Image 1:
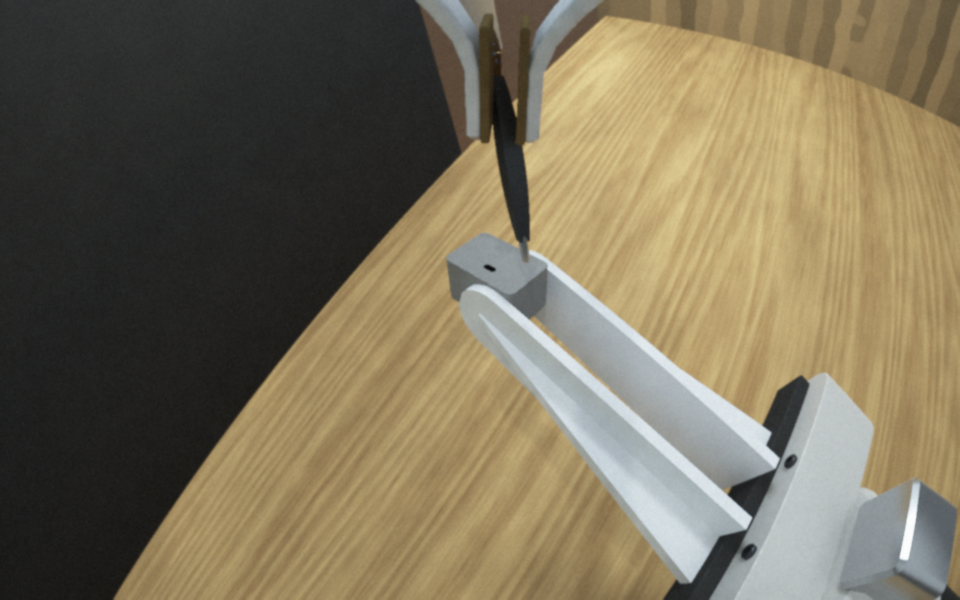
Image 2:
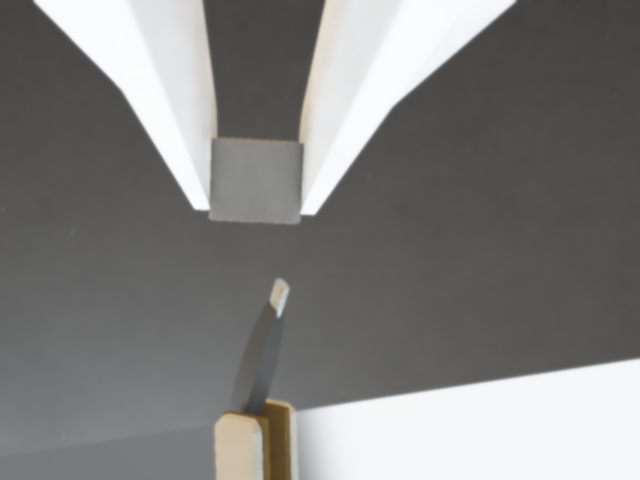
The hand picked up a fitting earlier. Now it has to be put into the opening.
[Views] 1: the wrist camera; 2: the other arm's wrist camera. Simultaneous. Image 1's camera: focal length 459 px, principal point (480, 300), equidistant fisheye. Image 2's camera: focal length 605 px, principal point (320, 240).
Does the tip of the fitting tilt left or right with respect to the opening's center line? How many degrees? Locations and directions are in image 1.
Right, 7.2°
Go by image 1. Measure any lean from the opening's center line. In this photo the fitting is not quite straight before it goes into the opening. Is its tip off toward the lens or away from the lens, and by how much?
Toward the lens, 21.2°
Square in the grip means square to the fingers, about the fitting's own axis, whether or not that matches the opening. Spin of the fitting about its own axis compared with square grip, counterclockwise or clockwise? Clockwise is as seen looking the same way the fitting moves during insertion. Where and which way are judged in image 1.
Counterclockwise
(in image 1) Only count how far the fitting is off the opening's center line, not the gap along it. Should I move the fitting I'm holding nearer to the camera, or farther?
I should move it farther.
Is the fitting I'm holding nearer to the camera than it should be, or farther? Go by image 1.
It's nearer than it should be.
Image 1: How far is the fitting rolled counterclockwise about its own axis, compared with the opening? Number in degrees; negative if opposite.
-29.4
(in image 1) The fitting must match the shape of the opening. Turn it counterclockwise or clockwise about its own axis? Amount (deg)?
Counterclockwise, 29.4°
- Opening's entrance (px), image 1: (489, 268)
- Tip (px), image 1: (525, 260)
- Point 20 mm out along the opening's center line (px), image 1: (486, 210)
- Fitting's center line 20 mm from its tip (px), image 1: (514, 184)
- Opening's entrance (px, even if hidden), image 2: (272, 214)
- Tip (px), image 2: (282, 283)
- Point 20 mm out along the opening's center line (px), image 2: (268, 301)
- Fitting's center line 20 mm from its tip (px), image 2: (260, 359)
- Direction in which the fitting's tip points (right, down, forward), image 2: [0.27, -0.85, -0.46]
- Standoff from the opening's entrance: 12 mm
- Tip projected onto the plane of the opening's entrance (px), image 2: (285, 225)
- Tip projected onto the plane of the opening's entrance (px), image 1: (525, 294)
